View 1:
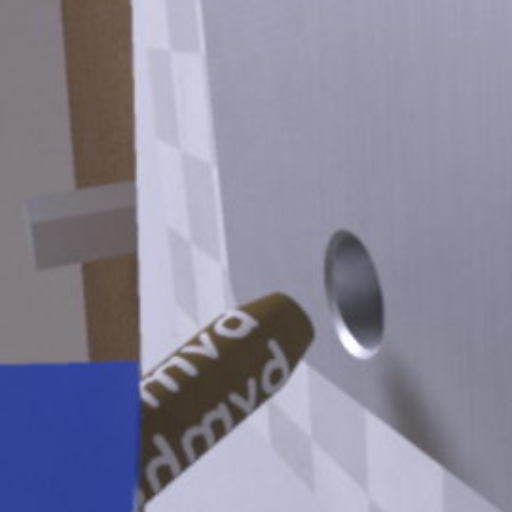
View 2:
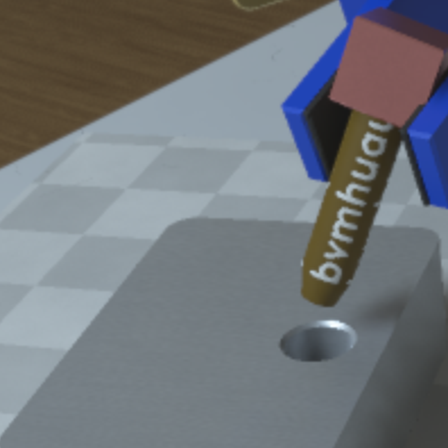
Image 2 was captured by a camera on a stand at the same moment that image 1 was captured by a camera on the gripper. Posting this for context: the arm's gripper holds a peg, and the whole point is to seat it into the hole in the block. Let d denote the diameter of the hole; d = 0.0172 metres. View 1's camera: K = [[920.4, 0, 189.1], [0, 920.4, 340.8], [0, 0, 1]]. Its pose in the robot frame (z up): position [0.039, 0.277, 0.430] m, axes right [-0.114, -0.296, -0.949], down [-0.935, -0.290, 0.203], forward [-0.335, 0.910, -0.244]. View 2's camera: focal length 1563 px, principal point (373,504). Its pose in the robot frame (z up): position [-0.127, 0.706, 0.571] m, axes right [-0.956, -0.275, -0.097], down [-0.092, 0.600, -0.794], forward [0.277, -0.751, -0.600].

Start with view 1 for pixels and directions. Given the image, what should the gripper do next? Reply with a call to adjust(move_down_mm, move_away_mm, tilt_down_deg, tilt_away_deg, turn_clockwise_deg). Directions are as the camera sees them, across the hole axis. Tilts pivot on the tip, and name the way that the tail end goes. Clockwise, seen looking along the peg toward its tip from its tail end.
adjust(-1.4, 1.9, -25, 8, 0)
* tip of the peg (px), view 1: (292,317)
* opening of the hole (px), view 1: (352,294)
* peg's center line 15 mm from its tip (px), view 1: (215,381)
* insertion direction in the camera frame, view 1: [0.95, -0.20, 0.24]
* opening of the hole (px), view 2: (318,340)
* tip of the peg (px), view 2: (318,298)
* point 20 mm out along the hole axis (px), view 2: (308,269)
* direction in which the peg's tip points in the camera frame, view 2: [-0.32, 0.83, 0.45]
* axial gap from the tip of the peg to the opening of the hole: 10.6 mm
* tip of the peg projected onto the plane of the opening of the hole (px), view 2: (323,336)
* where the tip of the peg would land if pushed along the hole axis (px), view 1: (359,303)

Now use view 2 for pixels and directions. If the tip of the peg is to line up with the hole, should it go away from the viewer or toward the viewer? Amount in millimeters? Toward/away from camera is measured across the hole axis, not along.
1.9 mm toward

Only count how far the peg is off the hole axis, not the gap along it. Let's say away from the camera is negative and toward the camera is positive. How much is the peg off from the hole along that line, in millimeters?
-1.9 mm
